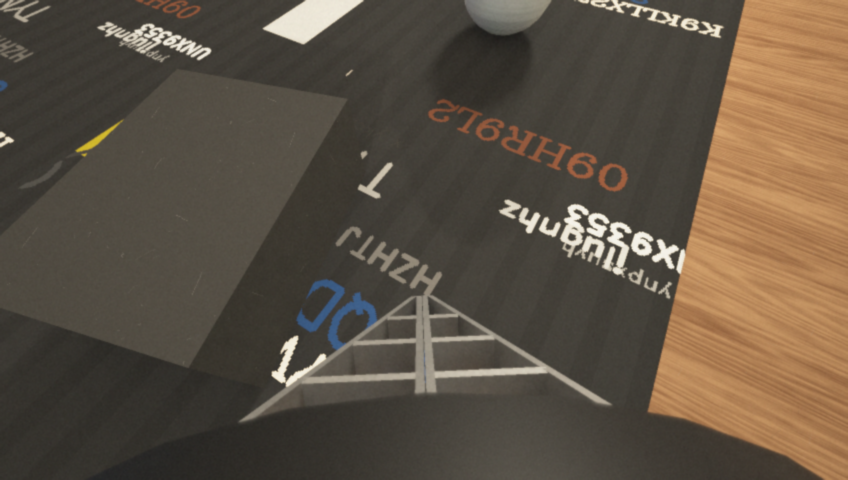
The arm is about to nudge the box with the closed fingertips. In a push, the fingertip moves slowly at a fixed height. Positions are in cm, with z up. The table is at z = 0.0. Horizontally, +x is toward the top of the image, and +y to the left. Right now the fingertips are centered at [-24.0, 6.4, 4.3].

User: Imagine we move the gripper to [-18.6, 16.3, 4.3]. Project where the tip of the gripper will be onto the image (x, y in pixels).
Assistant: [180, 182]

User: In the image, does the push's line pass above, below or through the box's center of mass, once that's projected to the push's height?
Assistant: Through it

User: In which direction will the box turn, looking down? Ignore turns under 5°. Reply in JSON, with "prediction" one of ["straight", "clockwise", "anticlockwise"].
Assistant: {"prediction": "straight"}
